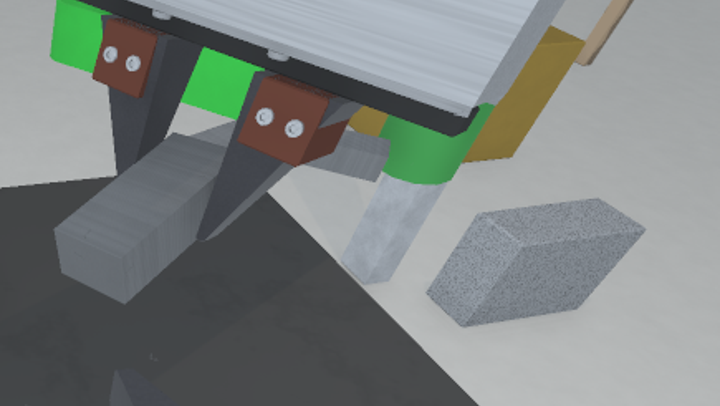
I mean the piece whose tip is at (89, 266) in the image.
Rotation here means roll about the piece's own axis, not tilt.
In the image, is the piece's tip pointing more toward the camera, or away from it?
Toward

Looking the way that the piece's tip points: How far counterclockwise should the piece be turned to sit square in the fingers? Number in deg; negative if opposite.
9
